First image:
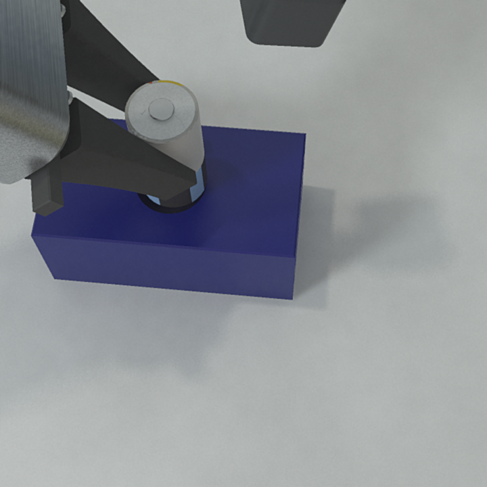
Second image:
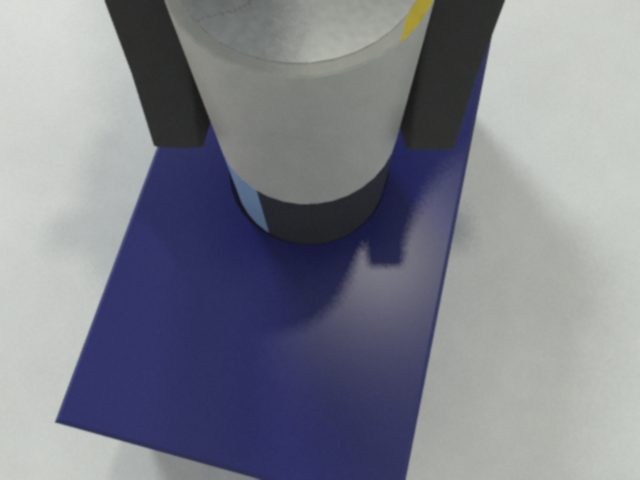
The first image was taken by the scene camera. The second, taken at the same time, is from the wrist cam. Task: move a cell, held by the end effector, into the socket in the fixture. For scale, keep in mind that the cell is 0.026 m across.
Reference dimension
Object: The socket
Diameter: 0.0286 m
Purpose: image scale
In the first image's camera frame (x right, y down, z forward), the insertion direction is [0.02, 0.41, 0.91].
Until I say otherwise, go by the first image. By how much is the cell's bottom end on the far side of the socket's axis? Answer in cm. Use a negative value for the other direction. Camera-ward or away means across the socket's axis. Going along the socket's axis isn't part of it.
0.02
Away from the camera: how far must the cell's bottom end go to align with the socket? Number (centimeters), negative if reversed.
-0.02
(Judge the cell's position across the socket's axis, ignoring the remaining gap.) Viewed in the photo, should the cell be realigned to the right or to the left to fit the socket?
Left
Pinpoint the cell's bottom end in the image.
(174,178)
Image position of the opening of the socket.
(171,181)
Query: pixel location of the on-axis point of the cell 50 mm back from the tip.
(161,110)
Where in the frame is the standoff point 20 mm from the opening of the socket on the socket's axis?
(166,156)
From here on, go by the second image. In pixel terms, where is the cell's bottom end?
(310,173)
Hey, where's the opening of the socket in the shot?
(308,169)
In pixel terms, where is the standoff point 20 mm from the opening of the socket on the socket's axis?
(305,112)
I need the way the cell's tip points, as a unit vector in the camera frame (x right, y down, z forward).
[0.00, 0.29, 0.96]
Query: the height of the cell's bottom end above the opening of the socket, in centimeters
0.16 cm
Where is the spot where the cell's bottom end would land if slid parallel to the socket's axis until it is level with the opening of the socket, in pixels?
(310,177)
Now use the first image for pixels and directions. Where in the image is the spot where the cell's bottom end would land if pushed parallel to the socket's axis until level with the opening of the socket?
(174,180)
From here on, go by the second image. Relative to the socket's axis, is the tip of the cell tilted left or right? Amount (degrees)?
0 deg
